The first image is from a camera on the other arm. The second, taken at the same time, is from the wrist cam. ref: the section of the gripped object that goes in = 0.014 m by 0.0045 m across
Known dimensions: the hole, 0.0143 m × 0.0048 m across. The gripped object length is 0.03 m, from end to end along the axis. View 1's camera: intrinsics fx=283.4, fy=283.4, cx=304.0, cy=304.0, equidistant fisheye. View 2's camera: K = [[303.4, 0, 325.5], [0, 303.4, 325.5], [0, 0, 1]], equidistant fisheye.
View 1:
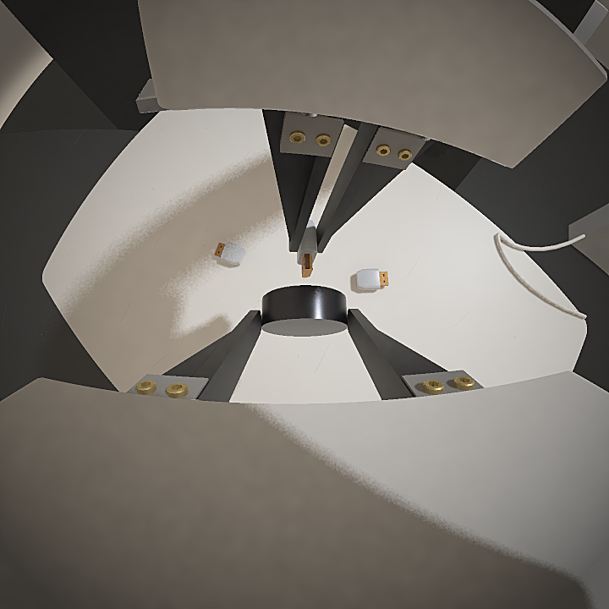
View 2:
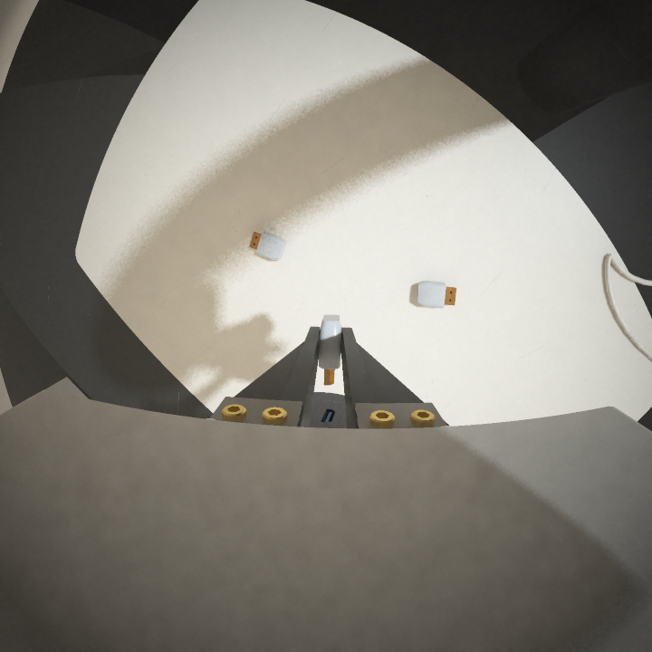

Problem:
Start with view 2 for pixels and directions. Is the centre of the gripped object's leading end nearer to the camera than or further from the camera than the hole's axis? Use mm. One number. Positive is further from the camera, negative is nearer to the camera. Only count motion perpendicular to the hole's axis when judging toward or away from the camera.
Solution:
7.5
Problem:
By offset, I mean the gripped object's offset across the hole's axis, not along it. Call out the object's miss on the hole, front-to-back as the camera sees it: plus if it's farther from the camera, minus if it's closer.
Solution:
+7.5 mm
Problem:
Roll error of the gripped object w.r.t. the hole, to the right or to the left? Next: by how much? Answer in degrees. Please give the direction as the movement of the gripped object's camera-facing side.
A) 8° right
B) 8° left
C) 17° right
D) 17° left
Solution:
A
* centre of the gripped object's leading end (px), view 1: (307, 273)
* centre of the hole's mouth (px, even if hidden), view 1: (311, 295)
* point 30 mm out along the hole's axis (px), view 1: (310, 244)
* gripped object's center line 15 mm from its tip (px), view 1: (306, 249)
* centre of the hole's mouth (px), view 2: (328, 415)
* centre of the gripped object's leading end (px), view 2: (329, 379)
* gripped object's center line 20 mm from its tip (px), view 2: (330, 339)
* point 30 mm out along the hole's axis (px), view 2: (332, 355)
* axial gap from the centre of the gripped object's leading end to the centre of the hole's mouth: 15.5 mm
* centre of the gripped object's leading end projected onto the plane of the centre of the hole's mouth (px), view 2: (327, 408)
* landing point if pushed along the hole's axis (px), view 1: (307, 300)
